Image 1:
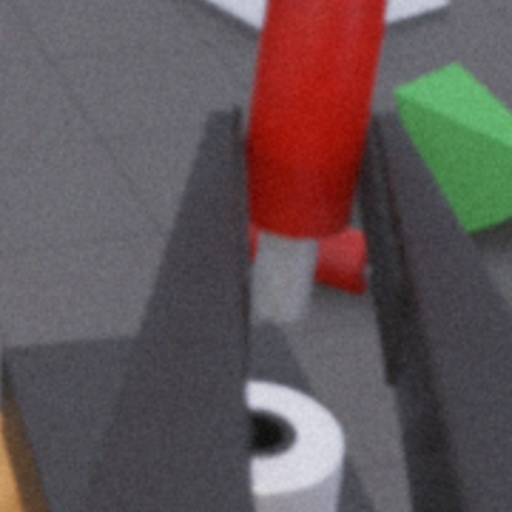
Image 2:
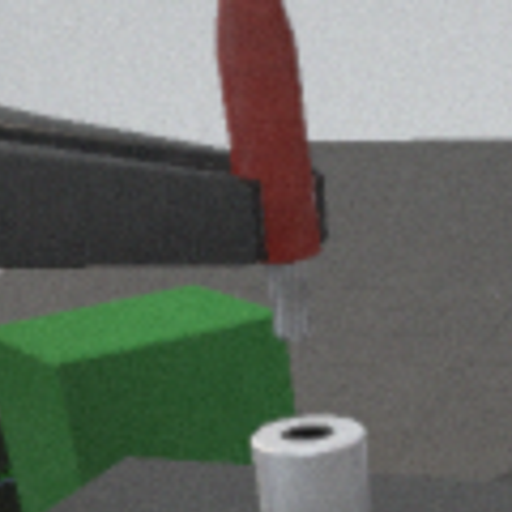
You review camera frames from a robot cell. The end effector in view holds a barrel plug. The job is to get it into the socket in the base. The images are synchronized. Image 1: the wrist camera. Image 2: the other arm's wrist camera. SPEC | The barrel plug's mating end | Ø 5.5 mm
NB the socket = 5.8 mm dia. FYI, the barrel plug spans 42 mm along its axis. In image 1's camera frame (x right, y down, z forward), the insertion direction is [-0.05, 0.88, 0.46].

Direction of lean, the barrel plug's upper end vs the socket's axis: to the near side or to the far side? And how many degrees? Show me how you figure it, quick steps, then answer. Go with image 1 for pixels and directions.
If it were straight, the barrel plug would be seen about 57° from end-on
It's seen about 58° from end-on
Its upper end leans 58 - 57 = 1° to the far side, so its leading end points to the near side
=> Far side, 1°
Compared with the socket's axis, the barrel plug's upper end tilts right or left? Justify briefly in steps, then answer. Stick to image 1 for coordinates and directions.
Leading end at [277, 311]
30 mm back along its center line: [323, 21]
If it were straight, that would be at [307, 22]
The difference has a component of 16.2 px right
At about 11.55 px/mm, that's 16.2 / 11.55 = 1.4 mm
Its upper end leans asin(1.4 / 30) = 3° that way, so its leading end points left
=> Right
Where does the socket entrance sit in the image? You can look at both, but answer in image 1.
[254, 432]
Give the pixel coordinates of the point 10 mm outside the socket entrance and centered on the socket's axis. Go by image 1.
[263, 347]
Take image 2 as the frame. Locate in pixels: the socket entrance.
[308, 433]
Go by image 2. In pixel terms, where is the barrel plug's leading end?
[294, 337]
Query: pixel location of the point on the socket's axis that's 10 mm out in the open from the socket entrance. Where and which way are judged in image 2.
[300, 362]
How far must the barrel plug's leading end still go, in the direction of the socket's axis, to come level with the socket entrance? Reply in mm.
13.8 mm
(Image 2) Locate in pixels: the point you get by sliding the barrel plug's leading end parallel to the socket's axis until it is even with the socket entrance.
[306, 435]
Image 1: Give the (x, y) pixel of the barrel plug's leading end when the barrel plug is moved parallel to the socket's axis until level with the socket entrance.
[266, 430]
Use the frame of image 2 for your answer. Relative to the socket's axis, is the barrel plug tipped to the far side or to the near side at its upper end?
Near side
